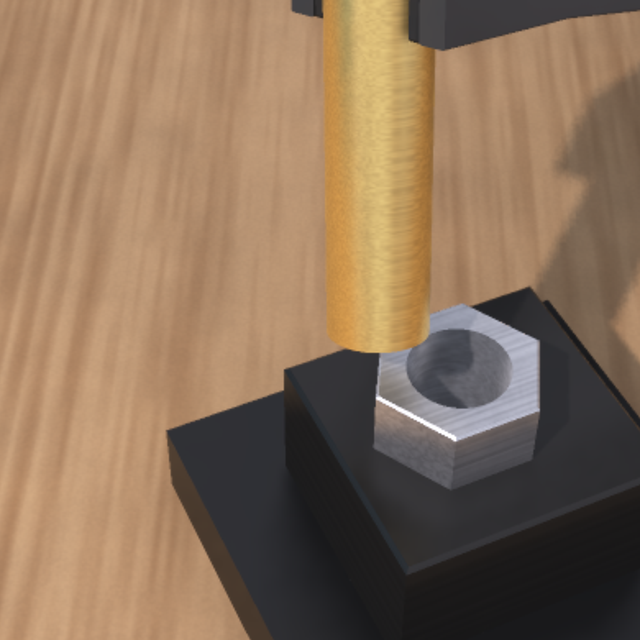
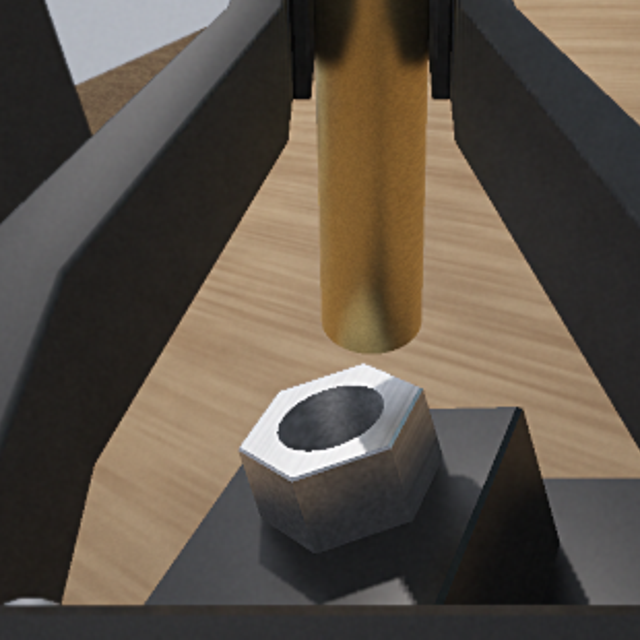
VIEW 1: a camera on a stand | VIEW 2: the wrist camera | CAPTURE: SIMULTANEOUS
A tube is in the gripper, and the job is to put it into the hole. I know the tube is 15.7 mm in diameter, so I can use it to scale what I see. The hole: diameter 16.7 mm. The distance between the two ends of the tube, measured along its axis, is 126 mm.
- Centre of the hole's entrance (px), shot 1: [459, 367]
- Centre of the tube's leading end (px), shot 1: [378, 329]
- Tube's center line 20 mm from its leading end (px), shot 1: [378, 206]
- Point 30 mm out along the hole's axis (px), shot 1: [473, 227]
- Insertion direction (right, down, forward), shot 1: [-0.01, 0.67, 0.74]
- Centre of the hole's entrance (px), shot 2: [330, 416]
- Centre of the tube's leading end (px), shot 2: [371, 318]
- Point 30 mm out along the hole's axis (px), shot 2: [273, 238]
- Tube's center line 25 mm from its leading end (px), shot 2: [371, 186]
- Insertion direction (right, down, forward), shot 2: [0.27, 0.94, 0.23]
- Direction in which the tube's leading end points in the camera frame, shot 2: [0.00, 0.88, 0.47]
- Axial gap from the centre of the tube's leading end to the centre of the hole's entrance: 0.92 cm
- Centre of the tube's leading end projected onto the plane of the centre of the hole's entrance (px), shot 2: [387, 370]
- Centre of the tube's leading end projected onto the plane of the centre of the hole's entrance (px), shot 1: [376, 370]
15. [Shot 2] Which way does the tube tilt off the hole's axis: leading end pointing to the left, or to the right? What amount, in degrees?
12° left
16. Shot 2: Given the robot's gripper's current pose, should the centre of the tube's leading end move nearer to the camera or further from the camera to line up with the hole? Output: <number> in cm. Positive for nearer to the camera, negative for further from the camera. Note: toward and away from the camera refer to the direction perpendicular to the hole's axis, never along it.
0.78
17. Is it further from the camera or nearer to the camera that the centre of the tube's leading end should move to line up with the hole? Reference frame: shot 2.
Nearer
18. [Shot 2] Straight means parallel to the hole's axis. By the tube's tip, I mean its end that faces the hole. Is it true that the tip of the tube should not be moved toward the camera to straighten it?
No
